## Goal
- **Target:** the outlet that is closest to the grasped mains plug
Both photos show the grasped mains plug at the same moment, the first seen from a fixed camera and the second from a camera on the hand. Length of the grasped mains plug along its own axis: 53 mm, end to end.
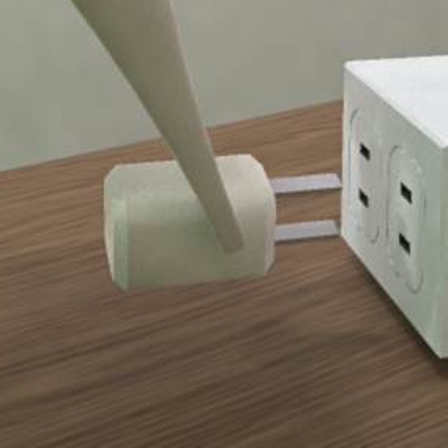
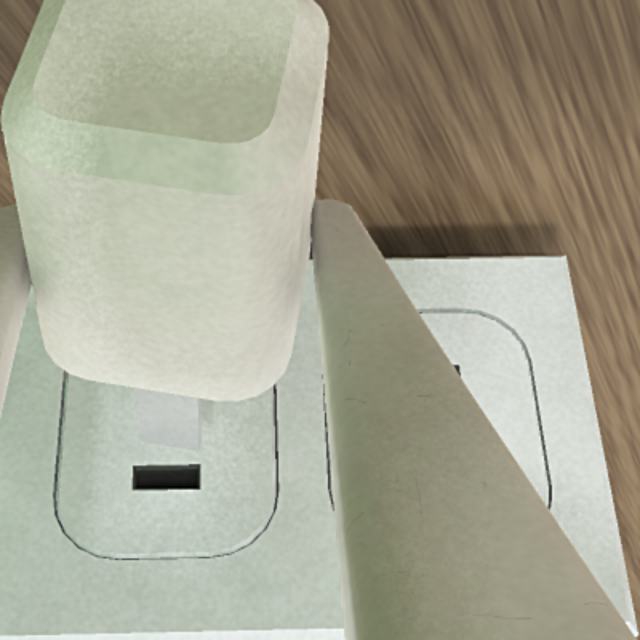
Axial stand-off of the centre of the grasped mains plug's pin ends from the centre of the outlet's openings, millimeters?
15.9 mm

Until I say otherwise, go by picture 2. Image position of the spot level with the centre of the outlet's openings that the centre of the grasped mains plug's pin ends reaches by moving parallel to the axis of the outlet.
(189, 456)

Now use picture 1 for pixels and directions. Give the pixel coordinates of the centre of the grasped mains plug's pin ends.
(338, 206)

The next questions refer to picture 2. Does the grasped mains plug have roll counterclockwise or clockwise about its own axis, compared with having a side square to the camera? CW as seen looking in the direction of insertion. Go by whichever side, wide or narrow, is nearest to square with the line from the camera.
Clockwise

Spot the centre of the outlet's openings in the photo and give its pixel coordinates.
(168, 427)

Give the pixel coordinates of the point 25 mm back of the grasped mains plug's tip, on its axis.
(178, 255)

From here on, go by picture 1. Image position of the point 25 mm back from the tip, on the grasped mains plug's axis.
(233, 216)

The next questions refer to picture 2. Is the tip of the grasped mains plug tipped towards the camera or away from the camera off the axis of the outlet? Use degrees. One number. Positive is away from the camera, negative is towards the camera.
-0.6

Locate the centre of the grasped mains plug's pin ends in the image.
(183, 389)

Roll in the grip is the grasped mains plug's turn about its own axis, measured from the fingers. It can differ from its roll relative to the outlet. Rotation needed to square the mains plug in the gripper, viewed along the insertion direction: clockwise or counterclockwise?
Counterclockwise

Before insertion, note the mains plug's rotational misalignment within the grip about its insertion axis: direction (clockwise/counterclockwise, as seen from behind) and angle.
Clockwise, 10.8°

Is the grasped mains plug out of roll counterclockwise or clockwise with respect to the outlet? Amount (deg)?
10.8 deg clockwise

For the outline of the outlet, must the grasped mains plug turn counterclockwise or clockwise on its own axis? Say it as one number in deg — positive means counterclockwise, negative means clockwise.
10.8

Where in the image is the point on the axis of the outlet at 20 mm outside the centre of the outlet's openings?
(158, 340)

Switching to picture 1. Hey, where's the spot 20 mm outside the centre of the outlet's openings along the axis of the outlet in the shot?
(324, 226)

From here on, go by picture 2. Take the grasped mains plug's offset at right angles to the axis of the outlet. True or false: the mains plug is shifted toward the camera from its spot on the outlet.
True

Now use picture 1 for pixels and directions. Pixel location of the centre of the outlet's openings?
(405, 218)

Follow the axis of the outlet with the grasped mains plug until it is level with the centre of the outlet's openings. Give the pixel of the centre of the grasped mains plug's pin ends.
(402, 199)

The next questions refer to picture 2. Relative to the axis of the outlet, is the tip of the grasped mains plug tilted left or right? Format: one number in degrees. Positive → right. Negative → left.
-1.4

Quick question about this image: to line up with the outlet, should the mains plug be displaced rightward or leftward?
It should be displaced leftward.

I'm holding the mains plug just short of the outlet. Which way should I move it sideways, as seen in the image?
Left.

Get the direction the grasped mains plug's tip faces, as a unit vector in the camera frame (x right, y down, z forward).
[-0.04, 0.64, 0.77]

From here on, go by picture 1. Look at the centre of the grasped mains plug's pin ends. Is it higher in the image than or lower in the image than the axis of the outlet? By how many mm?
4.4 mm higher

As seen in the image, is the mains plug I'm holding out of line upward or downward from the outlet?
upward
